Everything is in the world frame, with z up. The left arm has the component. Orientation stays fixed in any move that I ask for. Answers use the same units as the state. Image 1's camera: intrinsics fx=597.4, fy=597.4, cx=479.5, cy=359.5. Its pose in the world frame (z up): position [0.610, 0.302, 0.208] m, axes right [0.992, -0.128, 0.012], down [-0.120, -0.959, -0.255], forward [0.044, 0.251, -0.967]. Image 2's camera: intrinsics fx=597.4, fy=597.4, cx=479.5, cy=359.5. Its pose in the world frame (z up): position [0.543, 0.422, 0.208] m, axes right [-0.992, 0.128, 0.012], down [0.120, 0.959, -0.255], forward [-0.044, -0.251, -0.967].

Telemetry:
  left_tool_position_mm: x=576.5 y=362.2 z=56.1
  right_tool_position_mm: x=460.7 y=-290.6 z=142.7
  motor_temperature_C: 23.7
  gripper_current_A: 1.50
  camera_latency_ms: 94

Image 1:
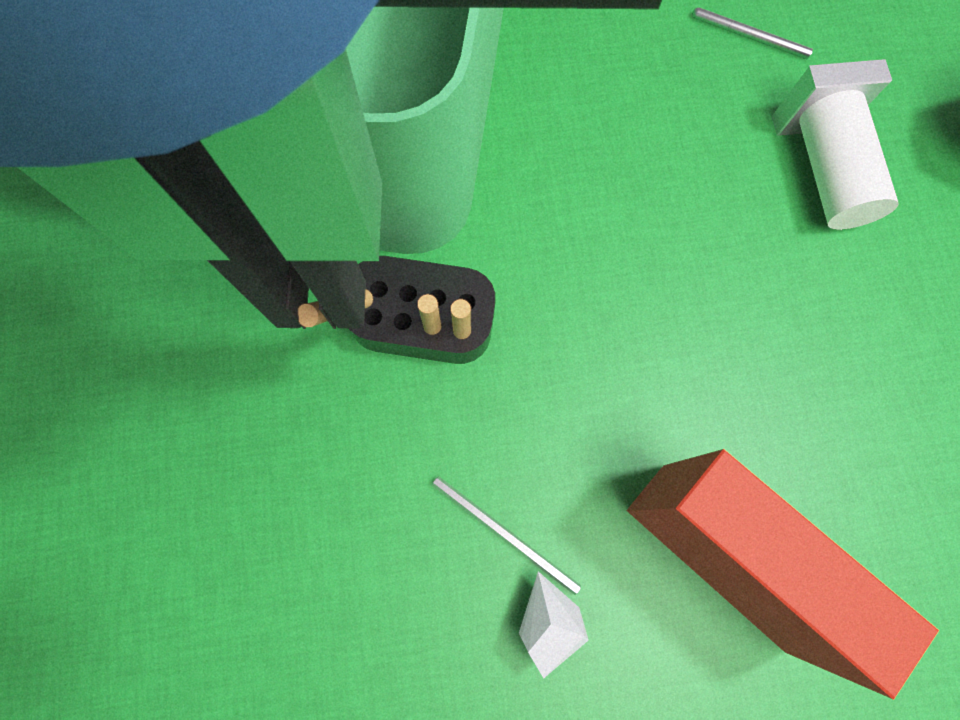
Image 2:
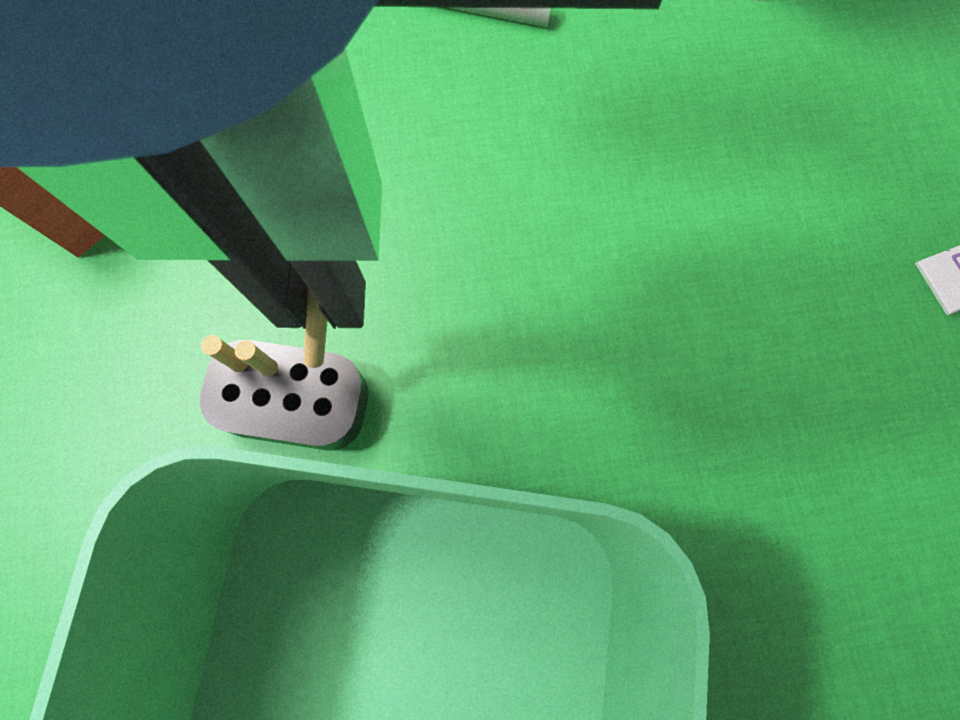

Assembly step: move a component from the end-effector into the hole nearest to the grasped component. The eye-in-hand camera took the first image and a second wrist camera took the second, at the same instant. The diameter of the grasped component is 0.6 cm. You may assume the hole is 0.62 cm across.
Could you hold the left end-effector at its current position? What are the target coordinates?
x=576.5 y=362.2 z=56.1
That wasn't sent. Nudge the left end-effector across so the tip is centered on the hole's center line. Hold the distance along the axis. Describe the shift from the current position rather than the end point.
x=-0.1 y=0.6 z=0.0
